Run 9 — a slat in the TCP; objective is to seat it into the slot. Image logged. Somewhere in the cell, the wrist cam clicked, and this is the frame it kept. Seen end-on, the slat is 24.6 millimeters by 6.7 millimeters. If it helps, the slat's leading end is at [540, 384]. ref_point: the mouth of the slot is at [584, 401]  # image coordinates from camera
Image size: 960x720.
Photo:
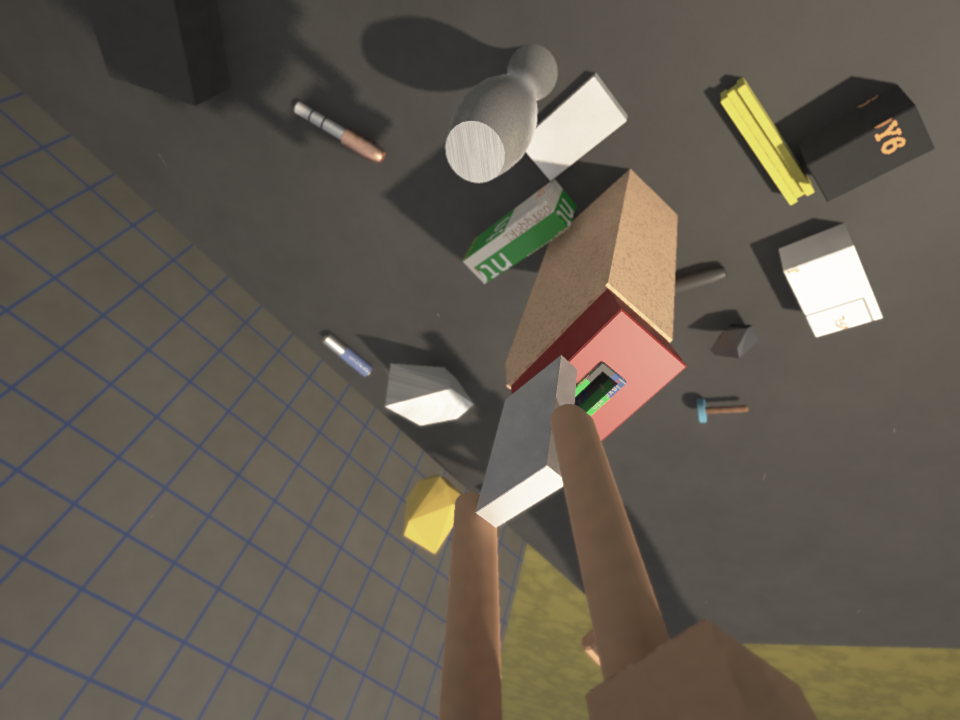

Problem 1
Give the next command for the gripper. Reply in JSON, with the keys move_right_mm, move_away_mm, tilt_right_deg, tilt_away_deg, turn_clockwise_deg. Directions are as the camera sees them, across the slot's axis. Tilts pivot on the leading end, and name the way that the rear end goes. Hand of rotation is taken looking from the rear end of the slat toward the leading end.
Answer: {"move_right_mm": 12.7, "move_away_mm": 22.7, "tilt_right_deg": 12, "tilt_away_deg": -4, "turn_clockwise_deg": -1}
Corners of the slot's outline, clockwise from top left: [551, 418], [602, 371], [618, 383], [567, 430]
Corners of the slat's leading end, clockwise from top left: [505, 399], [561, 354], [577, 368], [520, 412]
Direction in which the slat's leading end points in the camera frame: [0.20, -0.53, 0.83]
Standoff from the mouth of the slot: 21.5 mm
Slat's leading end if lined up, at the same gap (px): [594, 435]
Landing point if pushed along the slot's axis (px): [535, 354]
